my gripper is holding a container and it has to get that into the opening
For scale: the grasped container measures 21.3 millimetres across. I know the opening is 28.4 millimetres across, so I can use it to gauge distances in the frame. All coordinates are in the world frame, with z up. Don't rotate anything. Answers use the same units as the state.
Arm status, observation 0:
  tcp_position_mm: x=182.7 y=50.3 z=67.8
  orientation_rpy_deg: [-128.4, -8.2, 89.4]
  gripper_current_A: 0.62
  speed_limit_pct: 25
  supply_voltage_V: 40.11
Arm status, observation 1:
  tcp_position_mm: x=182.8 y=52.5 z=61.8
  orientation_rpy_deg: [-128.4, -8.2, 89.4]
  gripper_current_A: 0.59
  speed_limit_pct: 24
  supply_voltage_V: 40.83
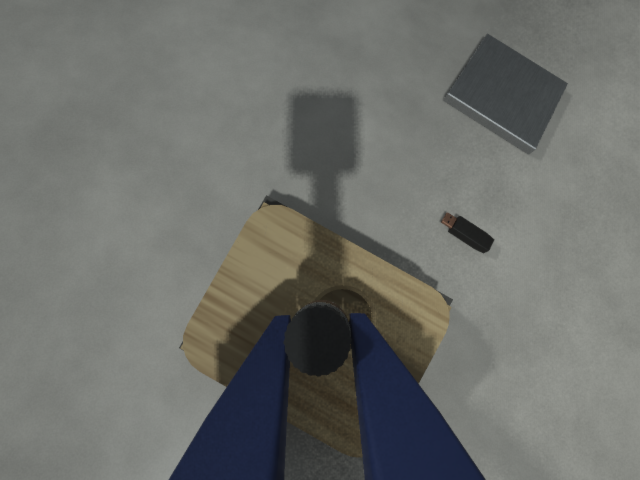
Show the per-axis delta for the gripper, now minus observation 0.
x=0.1 y=2.2 z=-6.0
